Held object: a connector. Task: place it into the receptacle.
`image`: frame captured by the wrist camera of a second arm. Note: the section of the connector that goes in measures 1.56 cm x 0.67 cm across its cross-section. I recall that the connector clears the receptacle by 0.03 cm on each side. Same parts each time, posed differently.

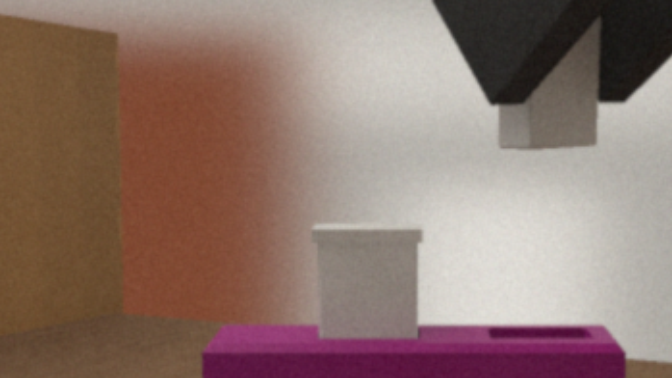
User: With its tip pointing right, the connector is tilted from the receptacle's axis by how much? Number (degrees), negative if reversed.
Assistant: 0
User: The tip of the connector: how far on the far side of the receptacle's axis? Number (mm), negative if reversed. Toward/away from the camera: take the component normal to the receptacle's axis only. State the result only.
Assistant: -4.2
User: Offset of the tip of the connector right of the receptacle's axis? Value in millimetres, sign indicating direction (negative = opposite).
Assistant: +0.7
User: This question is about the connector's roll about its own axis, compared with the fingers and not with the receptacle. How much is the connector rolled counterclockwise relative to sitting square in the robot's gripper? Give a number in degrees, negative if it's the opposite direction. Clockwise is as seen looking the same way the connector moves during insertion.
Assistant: +2
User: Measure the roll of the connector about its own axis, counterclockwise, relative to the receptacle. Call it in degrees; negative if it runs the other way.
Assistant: +42
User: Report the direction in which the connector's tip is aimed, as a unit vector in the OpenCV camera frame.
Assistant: [0.00, 0.98, 0.19]
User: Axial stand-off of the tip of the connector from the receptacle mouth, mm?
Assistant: 29.8 mm

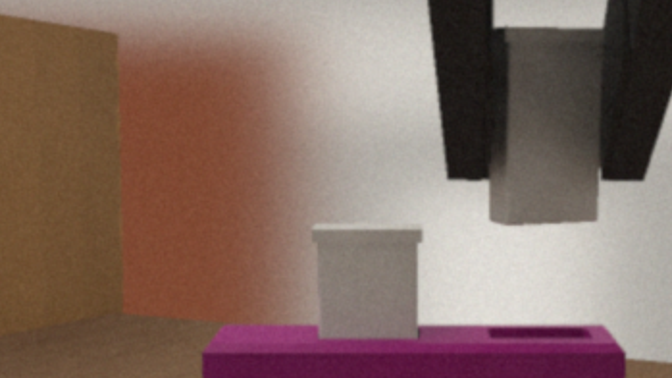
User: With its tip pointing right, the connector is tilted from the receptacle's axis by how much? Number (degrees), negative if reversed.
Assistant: 0
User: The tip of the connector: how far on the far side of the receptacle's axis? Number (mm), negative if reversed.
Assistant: -4.4
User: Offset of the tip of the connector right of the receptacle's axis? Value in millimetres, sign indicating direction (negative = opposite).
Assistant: +0.2
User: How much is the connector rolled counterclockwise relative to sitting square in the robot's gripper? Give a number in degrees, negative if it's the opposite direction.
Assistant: +24
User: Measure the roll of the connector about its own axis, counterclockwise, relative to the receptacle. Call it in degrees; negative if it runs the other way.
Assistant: +21
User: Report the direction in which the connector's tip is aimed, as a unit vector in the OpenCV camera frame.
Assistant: [0.00, 0.98, 0.19]
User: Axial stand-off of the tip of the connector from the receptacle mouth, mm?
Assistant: 18.5 mm

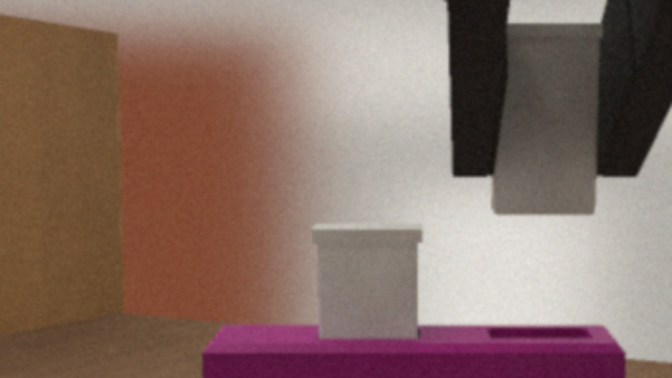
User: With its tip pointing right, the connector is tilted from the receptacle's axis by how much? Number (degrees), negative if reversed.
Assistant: 0
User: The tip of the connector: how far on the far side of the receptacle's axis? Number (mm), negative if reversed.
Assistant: 0.0
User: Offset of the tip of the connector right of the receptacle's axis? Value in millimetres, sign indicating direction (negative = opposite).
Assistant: 0.0
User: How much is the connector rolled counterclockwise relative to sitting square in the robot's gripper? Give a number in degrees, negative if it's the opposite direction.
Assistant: 0
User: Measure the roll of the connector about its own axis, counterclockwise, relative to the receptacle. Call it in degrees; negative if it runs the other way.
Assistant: 0
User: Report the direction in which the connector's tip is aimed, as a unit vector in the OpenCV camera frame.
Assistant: [0.00, 0.98, 0.19]
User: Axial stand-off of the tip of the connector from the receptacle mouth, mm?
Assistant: 19.4 mm

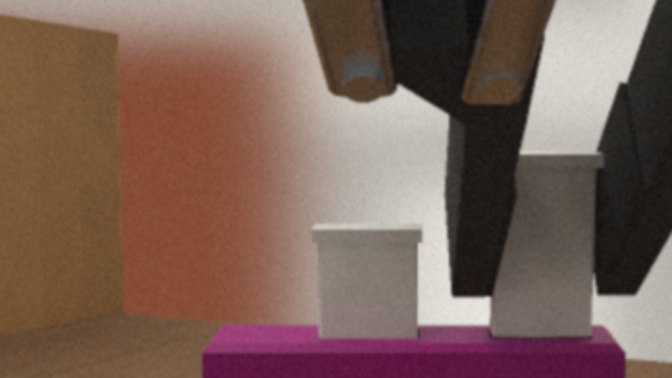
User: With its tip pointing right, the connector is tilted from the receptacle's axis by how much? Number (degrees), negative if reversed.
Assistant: 0
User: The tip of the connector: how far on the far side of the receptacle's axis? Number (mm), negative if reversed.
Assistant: -0.2
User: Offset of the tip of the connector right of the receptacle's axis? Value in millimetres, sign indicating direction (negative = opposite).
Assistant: 0.0
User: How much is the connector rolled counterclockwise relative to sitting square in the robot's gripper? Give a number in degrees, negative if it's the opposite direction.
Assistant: -4
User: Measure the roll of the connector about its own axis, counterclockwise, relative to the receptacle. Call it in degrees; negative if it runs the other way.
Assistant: 0
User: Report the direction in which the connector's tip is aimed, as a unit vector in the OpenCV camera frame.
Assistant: [0.00, 0.98, 0.19]
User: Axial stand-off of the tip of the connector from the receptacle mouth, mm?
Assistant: 0.2 mm

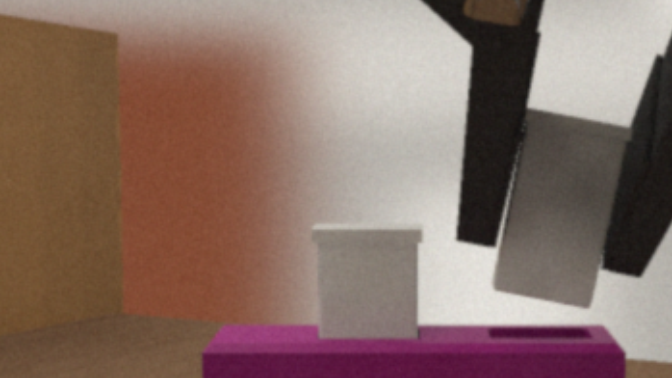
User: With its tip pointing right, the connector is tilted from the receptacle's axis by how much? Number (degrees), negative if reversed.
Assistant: -11
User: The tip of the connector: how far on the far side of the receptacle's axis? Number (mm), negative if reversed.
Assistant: +0.2
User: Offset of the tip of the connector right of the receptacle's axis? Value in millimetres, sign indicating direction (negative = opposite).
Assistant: 0.0
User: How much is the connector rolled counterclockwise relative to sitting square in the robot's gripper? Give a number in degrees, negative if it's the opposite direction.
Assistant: +2
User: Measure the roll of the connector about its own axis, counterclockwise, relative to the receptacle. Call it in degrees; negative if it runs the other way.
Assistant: -3
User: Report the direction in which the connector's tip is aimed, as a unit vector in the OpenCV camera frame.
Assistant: [-0.19, 0.97, 0.17]
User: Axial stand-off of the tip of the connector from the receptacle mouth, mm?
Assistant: 6.0 mm

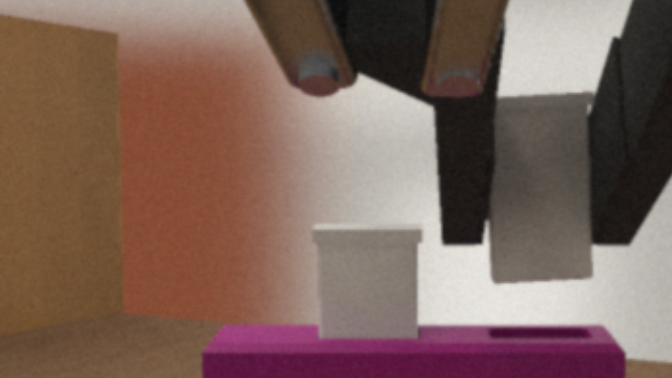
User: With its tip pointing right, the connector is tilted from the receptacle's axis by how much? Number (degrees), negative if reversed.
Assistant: +3
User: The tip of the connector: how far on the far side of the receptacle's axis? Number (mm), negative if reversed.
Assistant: -0.3
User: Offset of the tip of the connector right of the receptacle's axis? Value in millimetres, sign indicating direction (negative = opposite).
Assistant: 0.0
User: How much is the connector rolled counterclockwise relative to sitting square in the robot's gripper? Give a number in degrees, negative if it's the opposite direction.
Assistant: 0
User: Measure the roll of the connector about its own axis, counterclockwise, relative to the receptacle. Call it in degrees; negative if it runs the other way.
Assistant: 0
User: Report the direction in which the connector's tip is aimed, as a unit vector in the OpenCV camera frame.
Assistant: [0.06, 0.98, 0.19]
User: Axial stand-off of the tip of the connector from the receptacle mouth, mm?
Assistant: 9.0 mm

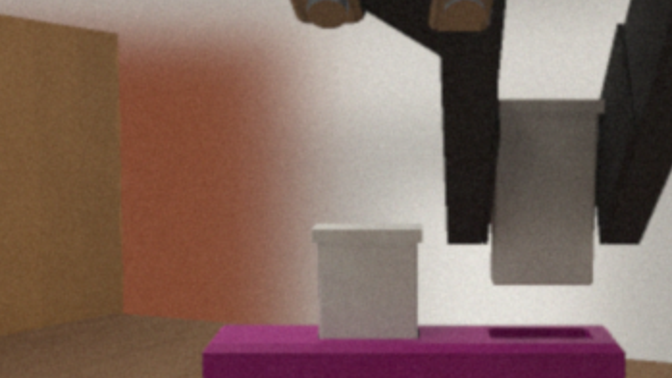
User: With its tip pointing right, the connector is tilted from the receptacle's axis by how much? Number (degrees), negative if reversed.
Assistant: 0
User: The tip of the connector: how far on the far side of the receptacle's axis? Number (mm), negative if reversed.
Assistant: 0.0
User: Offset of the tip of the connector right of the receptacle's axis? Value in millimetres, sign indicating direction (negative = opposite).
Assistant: 0.0
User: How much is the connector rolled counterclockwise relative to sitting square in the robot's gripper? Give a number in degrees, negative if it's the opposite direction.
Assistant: 0
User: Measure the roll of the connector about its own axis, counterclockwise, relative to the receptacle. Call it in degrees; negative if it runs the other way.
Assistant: 0
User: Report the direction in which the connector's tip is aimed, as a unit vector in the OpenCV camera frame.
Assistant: [0.00, 0.98, 0.19]
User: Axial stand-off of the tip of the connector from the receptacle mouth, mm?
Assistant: 8.3 mm

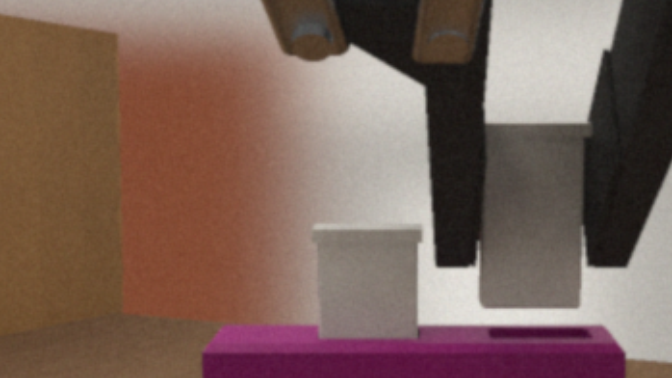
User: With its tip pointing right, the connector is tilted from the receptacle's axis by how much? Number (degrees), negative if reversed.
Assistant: 0
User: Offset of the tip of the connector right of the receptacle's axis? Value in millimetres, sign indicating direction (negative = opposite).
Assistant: -1.8
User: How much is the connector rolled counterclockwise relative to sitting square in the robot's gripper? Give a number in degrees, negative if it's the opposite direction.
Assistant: 0
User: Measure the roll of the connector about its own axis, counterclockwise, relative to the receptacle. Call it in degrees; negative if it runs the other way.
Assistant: 0
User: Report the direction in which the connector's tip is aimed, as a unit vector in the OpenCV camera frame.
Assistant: [0.00, 0.98, 0.19]
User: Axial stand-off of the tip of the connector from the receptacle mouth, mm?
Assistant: 4.8 mm
